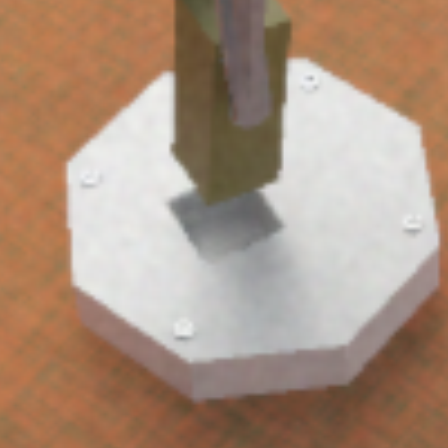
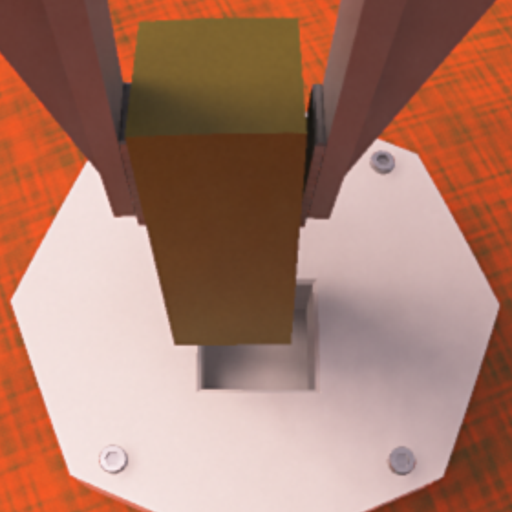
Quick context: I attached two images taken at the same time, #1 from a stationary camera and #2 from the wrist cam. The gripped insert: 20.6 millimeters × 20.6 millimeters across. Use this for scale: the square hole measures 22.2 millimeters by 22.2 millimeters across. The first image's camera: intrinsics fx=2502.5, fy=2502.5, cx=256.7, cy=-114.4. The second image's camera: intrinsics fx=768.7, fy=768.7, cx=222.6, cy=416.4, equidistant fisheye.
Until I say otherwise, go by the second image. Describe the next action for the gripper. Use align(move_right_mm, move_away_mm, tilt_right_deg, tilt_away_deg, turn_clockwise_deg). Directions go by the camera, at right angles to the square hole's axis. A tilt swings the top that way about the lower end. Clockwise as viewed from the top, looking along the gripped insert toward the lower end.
align(5.2, -3.3, 3, -7, 0)
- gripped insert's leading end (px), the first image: (225, 167)
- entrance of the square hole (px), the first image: (224, 214)
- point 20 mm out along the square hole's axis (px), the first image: (219, 165)
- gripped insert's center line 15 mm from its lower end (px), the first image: (227, 125)
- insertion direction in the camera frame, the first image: [0.05, 0.70, 0.71]
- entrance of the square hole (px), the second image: (258, 334)
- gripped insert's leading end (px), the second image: (233, 294)
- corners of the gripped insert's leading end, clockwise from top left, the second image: (178, 247), (288, 246), (291, 344), (174, 345)
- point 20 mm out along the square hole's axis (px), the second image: (262, 295)
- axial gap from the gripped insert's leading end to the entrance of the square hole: 11.8 mm
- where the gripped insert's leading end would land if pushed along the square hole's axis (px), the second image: (232, 316)
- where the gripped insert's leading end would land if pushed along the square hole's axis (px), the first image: (228, 195)
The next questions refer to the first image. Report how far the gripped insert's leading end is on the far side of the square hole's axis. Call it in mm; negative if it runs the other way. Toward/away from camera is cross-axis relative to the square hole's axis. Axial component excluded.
+6.0
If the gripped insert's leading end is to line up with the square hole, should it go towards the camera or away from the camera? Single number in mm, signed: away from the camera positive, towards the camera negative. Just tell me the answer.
-6.0
